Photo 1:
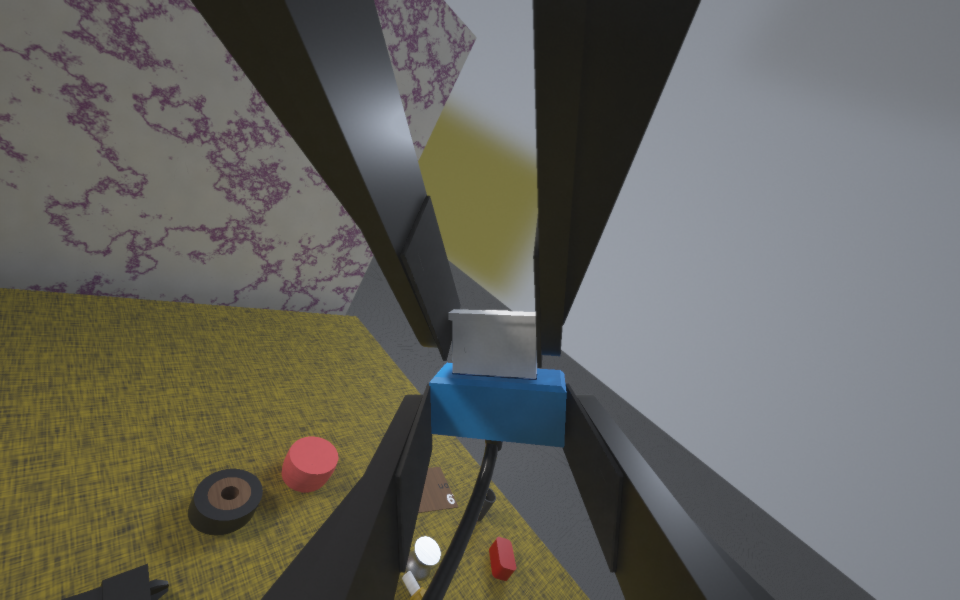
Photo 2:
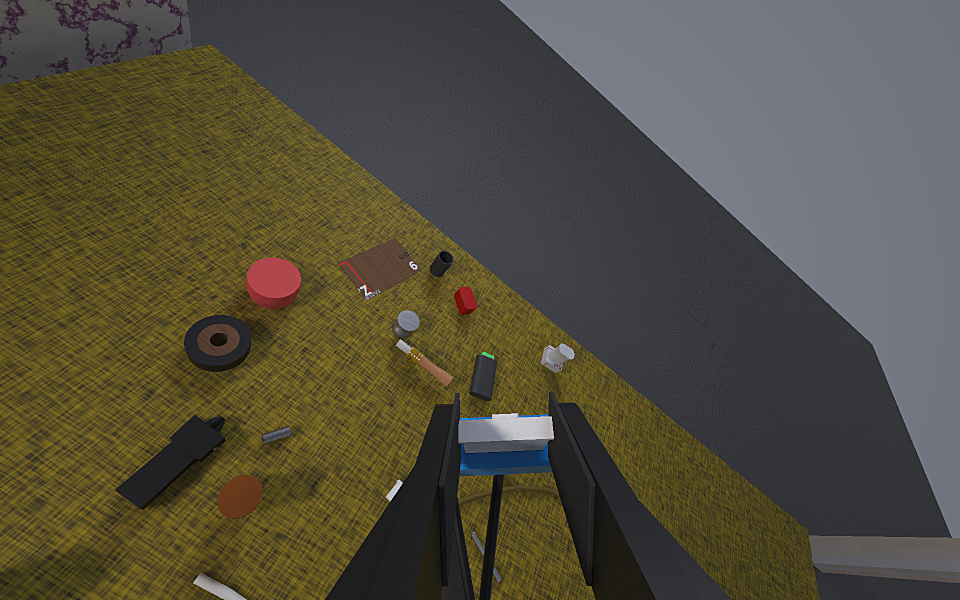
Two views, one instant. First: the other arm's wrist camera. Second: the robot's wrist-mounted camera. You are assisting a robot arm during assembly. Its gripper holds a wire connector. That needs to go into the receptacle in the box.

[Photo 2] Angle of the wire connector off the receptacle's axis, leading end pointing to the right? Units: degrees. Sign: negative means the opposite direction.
0
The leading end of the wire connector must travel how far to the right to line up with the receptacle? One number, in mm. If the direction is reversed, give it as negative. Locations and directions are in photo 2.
0
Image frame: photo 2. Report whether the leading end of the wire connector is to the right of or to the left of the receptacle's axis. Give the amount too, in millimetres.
0 mm
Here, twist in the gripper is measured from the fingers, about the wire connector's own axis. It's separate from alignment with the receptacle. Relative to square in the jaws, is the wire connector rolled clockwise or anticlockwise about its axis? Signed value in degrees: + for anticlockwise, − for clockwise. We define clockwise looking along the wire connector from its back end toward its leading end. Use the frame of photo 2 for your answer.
2
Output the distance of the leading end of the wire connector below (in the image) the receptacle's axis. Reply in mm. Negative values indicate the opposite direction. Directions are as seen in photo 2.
0
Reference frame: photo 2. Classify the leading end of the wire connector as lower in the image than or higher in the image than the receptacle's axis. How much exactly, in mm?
0 mm
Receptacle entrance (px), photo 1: (494, 373)
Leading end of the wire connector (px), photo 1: (494, 373)
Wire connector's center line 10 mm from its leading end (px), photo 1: (494, 338)
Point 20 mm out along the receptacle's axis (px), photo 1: (495, 302)
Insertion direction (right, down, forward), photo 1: [0.00, 0.99, 0.15]
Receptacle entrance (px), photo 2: (503, 442)
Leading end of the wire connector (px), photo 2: (503, 442)
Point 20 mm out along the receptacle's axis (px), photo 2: (506, 425)
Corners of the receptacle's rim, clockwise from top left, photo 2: (464, 434), (541, 431), (544, 450), (464, 453)
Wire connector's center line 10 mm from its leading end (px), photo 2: (505, 435)
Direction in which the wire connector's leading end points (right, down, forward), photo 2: [0.02, 0.53, 0.85]
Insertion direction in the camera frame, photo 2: [0.02, 0.54, 0.84]
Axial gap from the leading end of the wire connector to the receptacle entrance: 0 mm
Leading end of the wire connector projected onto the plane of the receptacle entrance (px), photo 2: (503, 442)
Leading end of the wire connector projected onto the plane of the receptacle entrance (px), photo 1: (494, 373)
